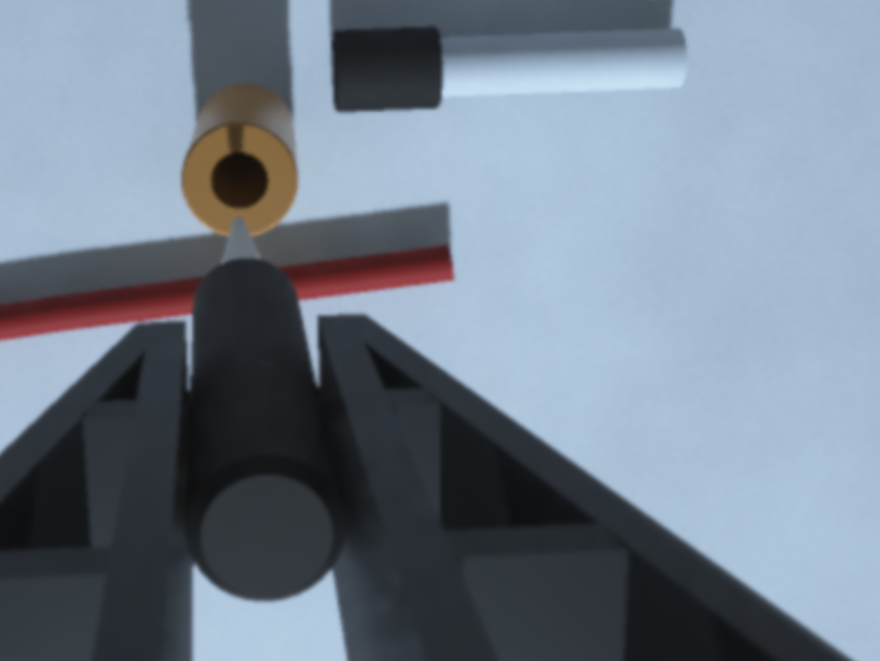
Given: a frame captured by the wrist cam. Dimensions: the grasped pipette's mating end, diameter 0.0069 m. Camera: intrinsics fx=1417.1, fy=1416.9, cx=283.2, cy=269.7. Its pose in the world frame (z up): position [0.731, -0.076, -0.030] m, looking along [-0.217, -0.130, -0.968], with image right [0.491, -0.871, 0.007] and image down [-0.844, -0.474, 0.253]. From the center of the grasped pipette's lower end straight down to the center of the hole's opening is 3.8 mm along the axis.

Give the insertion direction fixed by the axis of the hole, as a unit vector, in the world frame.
[0.00, 0.00, -1.00]
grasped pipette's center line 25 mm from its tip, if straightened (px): (232, 274)

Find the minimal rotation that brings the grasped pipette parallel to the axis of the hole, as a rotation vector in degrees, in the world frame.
[-3, -1, 0]
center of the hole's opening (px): (239, 180)

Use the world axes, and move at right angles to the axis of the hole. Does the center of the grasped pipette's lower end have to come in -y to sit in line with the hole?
no

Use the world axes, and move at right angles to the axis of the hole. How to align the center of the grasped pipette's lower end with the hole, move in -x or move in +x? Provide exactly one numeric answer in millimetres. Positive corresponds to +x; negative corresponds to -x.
3.9
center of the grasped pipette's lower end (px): (238, 222)
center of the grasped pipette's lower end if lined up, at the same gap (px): (238, 186)

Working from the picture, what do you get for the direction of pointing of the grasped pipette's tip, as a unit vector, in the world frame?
[-0.01, 0.05, -1.00]
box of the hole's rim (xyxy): [210, 151, 268, 208]

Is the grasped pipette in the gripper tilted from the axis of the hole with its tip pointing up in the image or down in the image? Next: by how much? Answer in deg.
up, 1°

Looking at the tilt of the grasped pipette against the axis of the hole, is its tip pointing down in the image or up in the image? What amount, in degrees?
up, 1°

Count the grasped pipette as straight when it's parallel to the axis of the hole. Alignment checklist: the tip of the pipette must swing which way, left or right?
right

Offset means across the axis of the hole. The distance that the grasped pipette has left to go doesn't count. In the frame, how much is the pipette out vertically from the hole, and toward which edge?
4.4 mm, toward the bottom edge

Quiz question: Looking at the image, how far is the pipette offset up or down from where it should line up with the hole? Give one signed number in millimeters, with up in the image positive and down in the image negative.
-4.4 mm
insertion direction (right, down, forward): [-0.01, -0.25, 0.97]
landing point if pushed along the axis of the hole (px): (238, 215)
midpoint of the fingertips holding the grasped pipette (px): (254, 411)
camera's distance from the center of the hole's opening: 17.7 cm
